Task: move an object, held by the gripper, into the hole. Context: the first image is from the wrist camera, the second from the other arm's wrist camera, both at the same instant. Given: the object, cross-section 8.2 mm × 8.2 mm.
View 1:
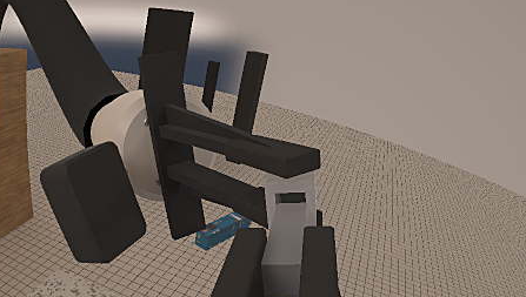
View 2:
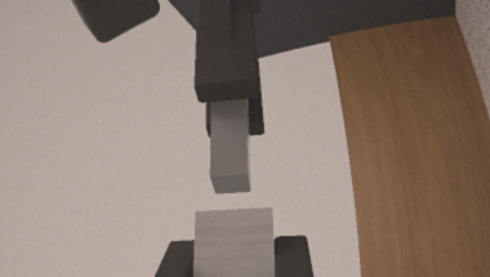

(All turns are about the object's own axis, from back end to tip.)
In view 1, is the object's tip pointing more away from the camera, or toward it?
away

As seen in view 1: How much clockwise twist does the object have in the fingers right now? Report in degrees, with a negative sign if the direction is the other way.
0

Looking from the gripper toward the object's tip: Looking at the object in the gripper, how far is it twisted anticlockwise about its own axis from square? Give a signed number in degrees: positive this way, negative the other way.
0
